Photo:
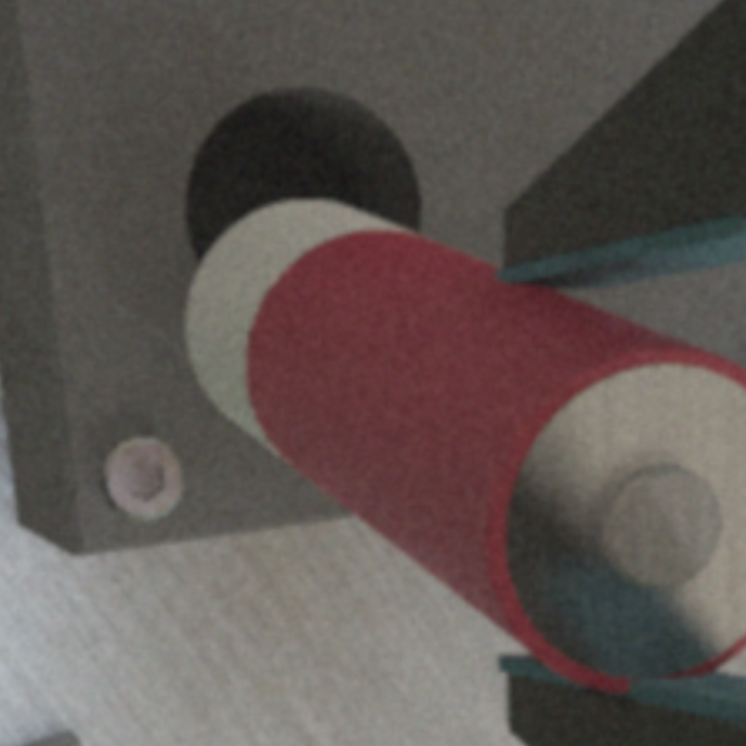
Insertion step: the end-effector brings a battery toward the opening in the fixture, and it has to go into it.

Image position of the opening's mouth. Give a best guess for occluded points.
[305, 210]
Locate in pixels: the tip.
[304, 321]
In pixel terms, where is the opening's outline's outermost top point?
[304, 86]
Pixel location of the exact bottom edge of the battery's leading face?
[301, 440]
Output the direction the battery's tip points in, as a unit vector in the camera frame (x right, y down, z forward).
[-0.39, -0.23, 0.89]
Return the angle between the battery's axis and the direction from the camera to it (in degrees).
18 degrees
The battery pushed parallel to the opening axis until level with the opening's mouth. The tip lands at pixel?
[278, 319]
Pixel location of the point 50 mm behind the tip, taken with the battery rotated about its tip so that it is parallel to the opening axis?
[556, 341]
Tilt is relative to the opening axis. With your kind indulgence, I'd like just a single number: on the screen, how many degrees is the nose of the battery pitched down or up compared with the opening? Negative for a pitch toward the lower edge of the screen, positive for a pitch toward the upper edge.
+8°
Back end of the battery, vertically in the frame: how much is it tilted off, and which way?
8°, down
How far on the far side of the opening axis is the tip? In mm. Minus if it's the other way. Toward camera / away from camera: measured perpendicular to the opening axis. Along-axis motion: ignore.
-2.3
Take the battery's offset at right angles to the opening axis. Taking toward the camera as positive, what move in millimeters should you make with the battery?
-2.3 mm
